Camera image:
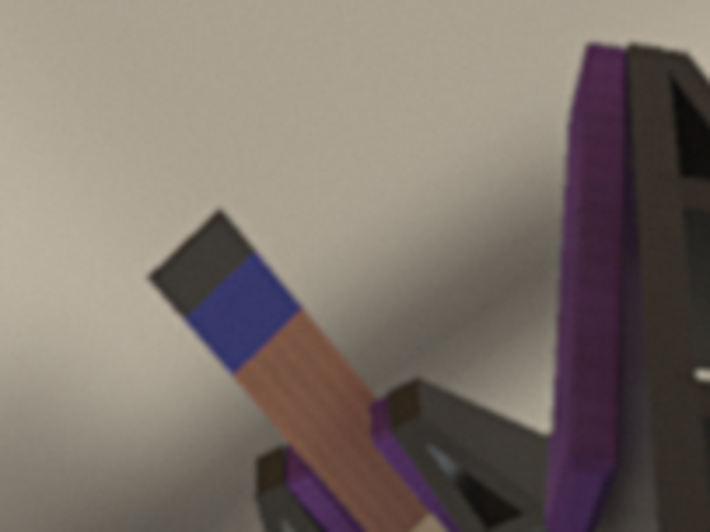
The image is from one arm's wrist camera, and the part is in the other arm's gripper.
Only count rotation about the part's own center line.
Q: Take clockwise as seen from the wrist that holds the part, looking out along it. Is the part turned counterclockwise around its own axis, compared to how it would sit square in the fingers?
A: No

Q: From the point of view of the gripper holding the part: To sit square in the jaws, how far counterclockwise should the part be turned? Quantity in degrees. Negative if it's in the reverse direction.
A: 30.8

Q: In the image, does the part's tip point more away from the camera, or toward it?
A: Toward
